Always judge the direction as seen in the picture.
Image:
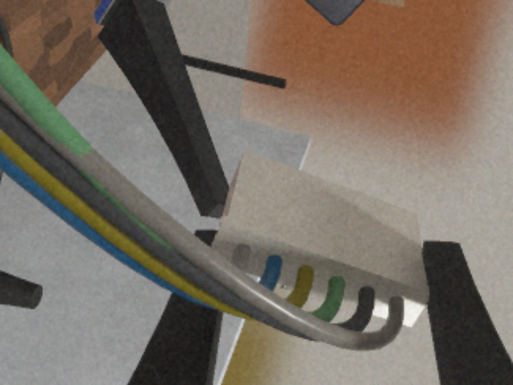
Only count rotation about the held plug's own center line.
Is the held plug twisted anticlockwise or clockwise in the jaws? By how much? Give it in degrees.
18.4° clockwise
